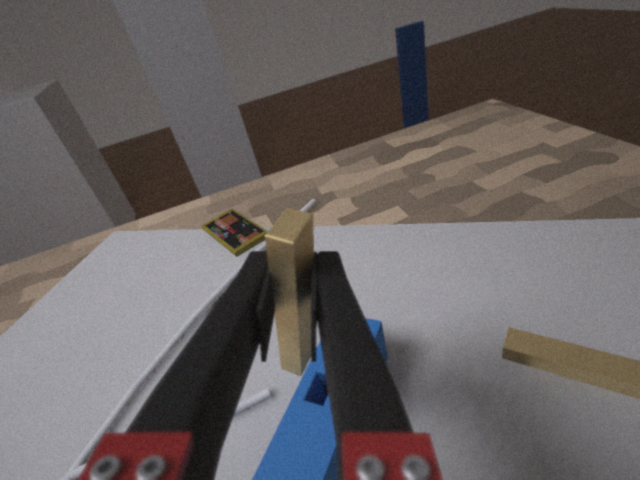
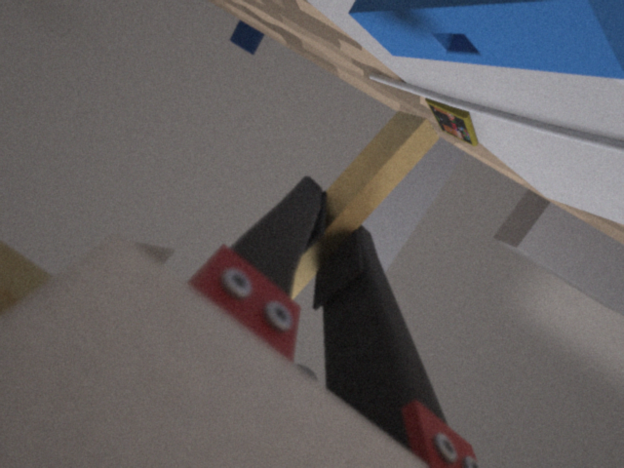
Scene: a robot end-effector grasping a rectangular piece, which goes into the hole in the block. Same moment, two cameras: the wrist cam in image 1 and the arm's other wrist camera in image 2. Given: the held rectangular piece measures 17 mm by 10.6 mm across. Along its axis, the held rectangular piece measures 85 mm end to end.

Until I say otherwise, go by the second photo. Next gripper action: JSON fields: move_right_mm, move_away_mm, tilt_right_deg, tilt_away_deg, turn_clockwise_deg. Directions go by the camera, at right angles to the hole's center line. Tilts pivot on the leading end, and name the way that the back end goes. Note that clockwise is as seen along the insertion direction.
{"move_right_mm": -4.8, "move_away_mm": 1.6, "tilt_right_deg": 10, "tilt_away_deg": 9, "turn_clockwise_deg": 1}

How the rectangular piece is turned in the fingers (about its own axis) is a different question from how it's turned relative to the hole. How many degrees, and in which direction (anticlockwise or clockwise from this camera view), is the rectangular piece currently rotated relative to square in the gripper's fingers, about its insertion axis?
22°, clockwise
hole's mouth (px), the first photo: (319,387)
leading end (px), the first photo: (298,358)
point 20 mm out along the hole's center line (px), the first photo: (311,365)
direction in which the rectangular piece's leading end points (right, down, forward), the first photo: [0.00, 0.75, 0.67]
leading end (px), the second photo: (418,123)
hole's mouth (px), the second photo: (454,44)
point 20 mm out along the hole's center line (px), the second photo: (423,93)
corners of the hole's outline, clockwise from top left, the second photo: (429,33), (463,34), (480,54), (445,52)
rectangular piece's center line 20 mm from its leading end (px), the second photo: (383,163)
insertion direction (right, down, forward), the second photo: [0.51, -0.84, -0.19]
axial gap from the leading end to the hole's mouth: 30.4 mm
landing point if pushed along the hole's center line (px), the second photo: (466,49)
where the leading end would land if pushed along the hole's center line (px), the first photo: (312,393)

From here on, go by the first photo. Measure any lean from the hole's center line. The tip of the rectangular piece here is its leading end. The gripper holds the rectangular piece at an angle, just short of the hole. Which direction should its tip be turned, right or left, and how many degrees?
Right, 9 degrees

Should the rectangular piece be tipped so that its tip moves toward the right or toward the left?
Its tip should move toward the right.
